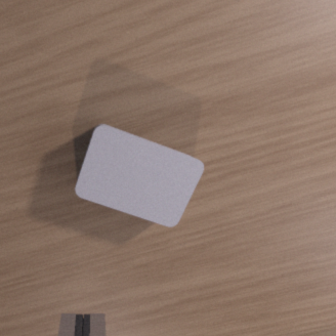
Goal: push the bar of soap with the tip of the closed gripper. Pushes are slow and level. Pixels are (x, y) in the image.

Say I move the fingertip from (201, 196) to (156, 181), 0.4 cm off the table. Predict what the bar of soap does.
It slides along with almost no turn.

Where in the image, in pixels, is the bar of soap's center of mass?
(136, 175)
